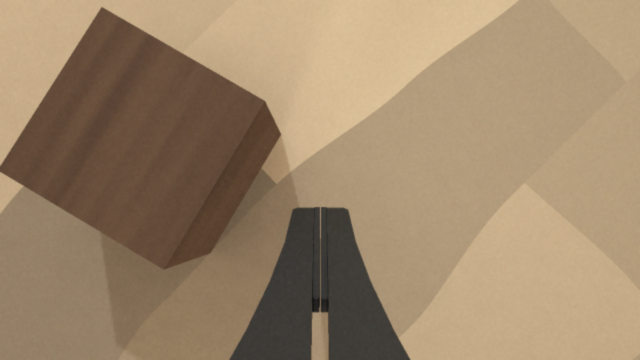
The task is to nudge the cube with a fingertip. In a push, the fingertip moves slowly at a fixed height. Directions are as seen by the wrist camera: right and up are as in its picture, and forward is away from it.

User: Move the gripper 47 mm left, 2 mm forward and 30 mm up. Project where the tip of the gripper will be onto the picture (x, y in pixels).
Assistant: (160, 112)

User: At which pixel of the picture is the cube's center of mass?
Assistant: (164, 149)

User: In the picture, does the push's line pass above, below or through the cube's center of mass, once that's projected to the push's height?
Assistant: Above it

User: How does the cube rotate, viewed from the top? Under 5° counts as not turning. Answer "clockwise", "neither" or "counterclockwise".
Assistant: counterclockwise
